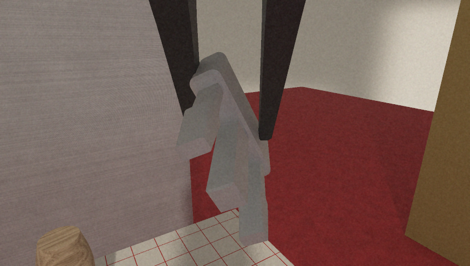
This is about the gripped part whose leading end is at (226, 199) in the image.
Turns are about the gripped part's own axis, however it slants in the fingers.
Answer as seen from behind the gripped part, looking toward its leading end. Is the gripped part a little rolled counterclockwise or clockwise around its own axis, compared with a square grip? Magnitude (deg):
clockwise, 25°
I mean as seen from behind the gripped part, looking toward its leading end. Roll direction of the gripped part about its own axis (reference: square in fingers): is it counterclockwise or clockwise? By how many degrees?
clockwise, 25°
